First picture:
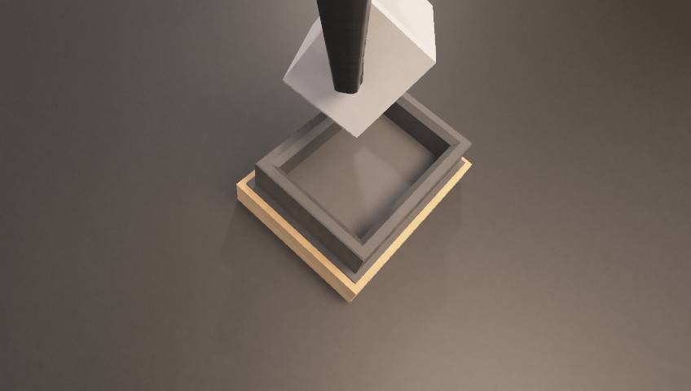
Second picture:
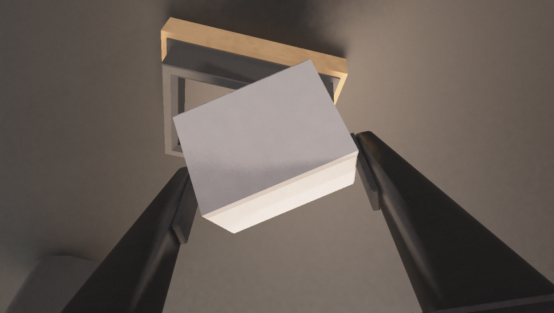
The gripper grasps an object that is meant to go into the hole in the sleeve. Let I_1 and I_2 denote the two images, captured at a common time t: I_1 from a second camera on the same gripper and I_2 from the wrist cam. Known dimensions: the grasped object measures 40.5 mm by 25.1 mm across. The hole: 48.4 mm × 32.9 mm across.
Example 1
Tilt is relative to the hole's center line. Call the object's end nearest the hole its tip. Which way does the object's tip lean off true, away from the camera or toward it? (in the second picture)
Toward

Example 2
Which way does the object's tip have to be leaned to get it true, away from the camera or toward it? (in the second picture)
Away

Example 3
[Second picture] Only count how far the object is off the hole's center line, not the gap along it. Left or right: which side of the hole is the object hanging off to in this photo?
right

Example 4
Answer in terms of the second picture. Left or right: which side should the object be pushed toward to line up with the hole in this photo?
left

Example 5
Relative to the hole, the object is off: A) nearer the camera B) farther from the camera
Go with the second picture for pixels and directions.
A

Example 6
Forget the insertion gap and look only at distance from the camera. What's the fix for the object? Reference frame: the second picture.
Move it away from the camera.

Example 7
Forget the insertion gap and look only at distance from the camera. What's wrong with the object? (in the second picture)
Too close to the camera.

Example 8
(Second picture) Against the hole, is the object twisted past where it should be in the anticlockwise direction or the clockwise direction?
anticlockwise

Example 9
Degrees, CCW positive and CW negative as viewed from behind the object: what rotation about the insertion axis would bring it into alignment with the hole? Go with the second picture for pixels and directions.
-25°

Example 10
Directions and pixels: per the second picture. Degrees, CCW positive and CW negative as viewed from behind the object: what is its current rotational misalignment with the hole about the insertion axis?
25°

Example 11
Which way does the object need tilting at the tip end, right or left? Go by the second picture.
Right

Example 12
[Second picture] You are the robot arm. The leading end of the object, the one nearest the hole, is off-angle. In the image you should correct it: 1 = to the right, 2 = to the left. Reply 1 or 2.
1
